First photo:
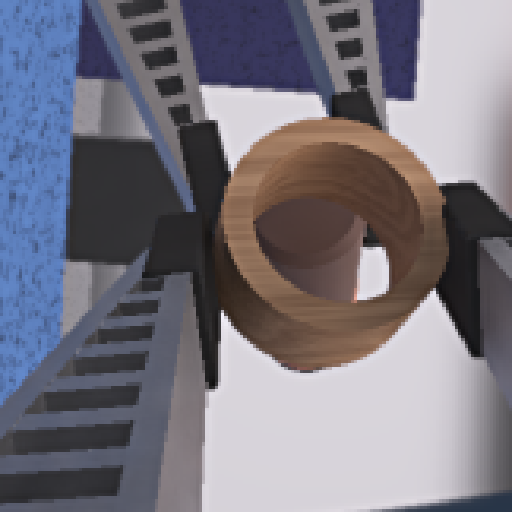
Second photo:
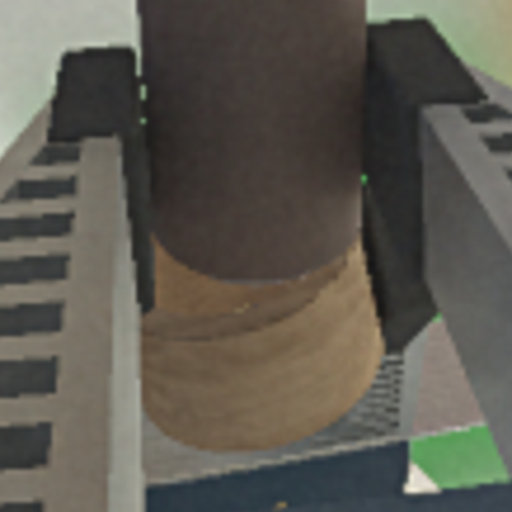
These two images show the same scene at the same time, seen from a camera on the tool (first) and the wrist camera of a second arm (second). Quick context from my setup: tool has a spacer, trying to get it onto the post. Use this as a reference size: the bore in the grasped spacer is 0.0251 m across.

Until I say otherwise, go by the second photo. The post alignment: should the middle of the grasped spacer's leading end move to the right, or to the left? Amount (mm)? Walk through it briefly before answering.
Leading end at (226, 249), post at (257, 231)
Gap along the axis ≈ 15.1 mm
Pushed straight on, it lands at (222, 149)
Its miss has a component of 32.3 px to the left
Scale that way ≈ 8.58 px/mm
Offset = 32.3 / 8.58 = 3.8 mm
=> Right, 3.8 mm

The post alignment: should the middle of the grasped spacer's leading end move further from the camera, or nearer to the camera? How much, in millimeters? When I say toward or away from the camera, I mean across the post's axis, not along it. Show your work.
The second photo: leading end at (226, 249), post at (257, 231)
The first photo: leading end at (313, 268), post at (304, 203)
Let g be the gap along the axis, d the offset away from the second photo's camera, and s the offset to the right in the second photo
s ≈ -3.8 mm
In the second photo it looks 2.2 mm out along the axis: 0.8 g - 0.59 d - 0.01 s = 2.2
In the first photo it looks -10.4 mm out along the axis: 0.37 g - 0.89 d + 0.28 s = -10.4
Solving: g = 15.1 mm, d = 16.7 mm
=> Nearer, 16.7 mm

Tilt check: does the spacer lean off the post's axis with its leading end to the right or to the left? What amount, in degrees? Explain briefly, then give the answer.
Leading end at (226, 249)
10 mm back along its center line: (243, 309)
If it were straight, that would be at (228, 311)
The difference has a component of 15.1 px to the right
At about 7.64 px/mm, that's 15.1 / 7.64 = 2.0 mm
Its back end leans asin(2.0 / 10) = 12° that way, so its leading end points to the left
=> Left, 12 degrees

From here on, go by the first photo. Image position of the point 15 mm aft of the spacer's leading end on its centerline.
(332, 231)

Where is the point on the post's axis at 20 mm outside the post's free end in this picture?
(303, 158)

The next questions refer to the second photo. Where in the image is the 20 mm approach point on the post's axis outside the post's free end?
(260, 366)

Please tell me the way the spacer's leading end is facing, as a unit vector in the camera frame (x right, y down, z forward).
[-0.22, -0.84, -0.50]

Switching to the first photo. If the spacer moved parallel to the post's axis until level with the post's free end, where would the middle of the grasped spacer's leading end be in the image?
(313, 294)
